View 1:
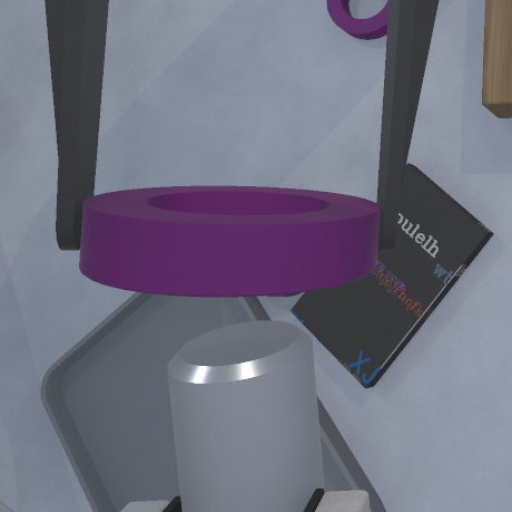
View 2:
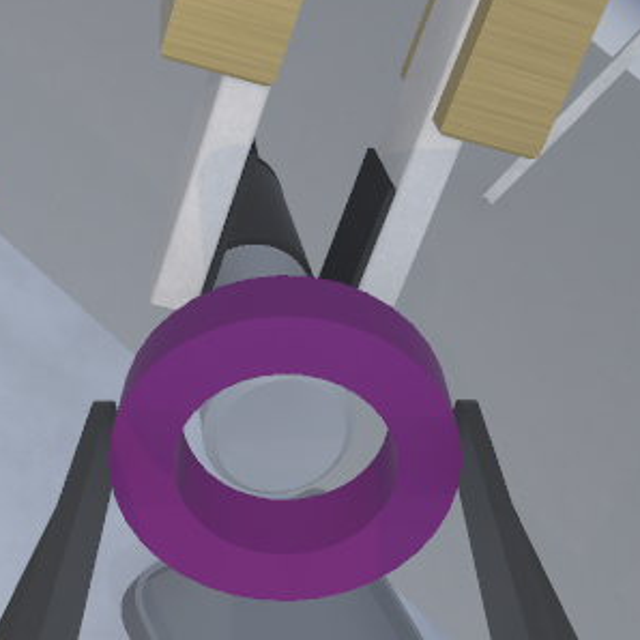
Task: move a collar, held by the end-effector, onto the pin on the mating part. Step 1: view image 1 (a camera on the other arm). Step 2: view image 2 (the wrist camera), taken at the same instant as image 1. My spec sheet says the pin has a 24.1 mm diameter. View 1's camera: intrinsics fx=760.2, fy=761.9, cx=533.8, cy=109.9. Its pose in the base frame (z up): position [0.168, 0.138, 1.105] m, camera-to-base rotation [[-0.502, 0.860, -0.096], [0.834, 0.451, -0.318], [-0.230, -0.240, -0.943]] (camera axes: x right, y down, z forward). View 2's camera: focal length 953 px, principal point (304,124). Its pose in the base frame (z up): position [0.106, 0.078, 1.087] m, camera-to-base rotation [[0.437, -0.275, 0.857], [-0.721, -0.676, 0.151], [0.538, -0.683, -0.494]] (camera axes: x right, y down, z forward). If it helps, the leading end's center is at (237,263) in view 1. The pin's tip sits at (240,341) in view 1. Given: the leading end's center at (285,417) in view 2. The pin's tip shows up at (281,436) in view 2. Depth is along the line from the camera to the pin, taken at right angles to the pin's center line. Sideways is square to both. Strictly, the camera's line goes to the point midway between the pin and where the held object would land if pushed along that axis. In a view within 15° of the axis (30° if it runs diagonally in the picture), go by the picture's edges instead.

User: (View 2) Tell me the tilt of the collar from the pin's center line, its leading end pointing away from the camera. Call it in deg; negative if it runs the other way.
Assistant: -1.5
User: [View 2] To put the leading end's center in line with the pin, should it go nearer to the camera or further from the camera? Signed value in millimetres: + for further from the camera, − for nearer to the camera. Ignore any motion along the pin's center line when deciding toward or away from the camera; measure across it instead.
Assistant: +16.5
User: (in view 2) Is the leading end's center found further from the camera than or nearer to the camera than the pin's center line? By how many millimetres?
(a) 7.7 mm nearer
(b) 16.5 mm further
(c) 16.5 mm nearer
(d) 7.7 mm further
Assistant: c
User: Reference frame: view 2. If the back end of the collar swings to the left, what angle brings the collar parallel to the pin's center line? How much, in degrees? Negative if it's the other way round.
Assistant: -8.8
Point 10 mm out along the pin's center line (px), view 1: (235,286)
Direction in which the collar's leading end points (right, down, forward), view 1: [-0.07, 1.00, 0.00]
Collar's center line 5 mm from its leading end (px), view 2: (285,443)
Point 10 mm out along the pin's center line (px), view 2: (291,479)
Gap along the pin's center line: 18.5 mm
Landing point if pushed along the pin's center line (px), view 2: (268,343)
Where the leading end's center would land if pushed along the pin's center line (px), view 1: (248,377)
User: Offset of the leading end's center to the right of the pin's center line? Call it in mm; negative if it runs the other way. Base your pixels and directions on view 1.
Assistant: +0.6
